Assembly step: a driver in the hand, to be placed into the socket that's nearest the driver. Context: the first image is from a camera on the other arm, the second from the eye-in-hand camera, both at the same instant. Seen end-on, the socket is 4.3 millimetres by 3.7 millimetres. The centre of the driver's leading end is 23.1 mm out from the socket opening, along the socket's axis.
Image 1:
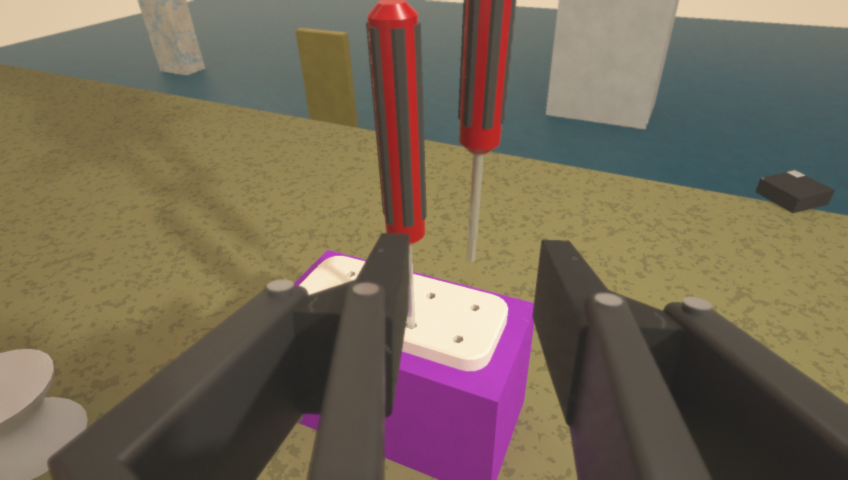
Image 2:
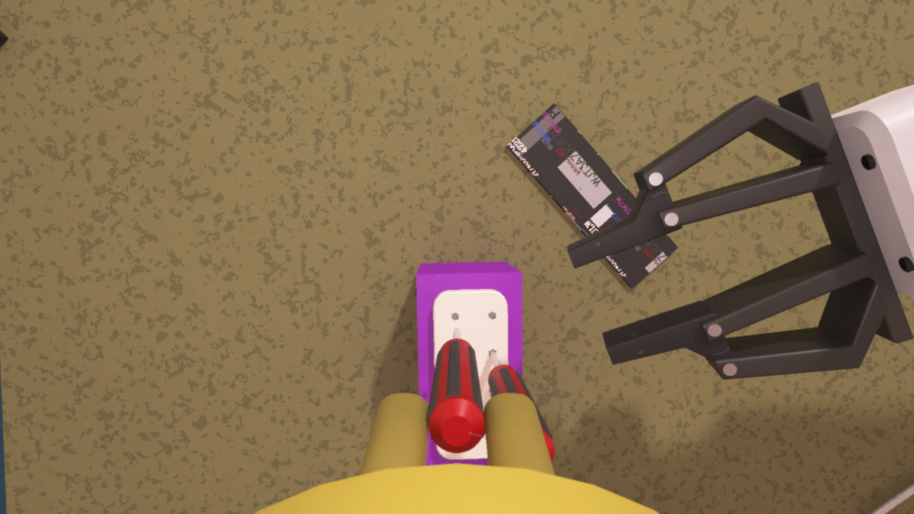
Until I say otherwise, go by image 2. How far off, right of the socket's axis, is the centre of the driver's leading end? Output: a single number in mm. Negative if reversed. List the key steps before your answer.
Tip at (456, 331), socket at (455, 316)
Gap along the axis ≈ 23.1 mm
Pushed straight in, it lands at (455, 321)
Its miss has a component of 0.0 px left
Scale that way ≈ 2.0 px/mm
Offset = 0.0 / 2.0 = 0.0 mm
Answer: 0.0
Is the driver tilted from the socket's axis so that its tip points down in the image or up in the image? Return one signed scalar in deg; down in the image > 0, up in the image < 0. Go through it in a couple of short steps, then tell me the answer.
Tip at (456, 331)
50 mm back along its center line: (456, 358)
If it were straight, that would be at (462, 361)
The difference has a component of 3.3 px up in the image
At about 2.71 px/mm, that's 3.3 / 2.71 = 1.2 mm
Its back end leans asin(1.2 / 50) = 1° that way, so its tip points down in the image
Answer: 1
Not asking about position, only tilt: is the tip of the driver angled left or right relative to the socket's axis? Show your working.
Tip at (456, 331)
50 mm back along its center line: (456, 358)
If it were straight, that would be at (462, 361)
The difference has a component of 5.2 px left
At about 2.76 px/mm, that's 5.2 / 2.76 = 1.9 mm
Its back end leans asin(1.9 / 50) = 2° that way, so its tip points right
Answer: right
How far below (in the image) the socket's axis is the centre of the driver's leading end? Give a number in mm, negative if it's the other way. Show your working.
Tip at (456, 331), socket at (455, 316)
Gap along the axis ≈ 23.1 mm
Pushed straight in, it lands at (455, 321)
Its miss has a component of 4.3 px down in the image
Scale that way ≈ 1.97 px/mm
Offset = 4.3 / 1.97 = 2.2 mm
Answer: 2.2
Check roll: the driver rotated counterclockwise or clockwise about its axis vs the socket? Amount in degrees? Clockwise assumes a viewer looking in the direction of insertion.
Hard to tell from this view: somewhere between 15° clockwise and 19° counterclockwise. A closer look or another angle would help.
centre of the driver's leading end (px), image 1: (470, 259)
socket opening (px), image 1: (474, 307)
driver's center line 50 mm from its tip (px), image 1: (480, 132)
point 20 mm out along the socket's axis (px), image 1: (476, 267)
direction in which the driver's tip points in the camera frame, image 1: [-0.01, 0.83, 0.56]
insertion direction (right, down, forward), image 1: [0.03, 0.81, 0.58]
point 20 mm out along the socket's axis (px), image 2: (456, 325)
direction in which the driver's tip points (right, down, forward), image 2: [0.00, -0.05, 1.00]
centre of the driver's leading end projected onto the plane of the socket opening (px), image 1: (469, 305)
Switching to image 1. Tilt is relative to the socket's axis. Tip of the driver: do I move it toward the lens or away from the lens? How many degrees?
Away from the lens, 2°
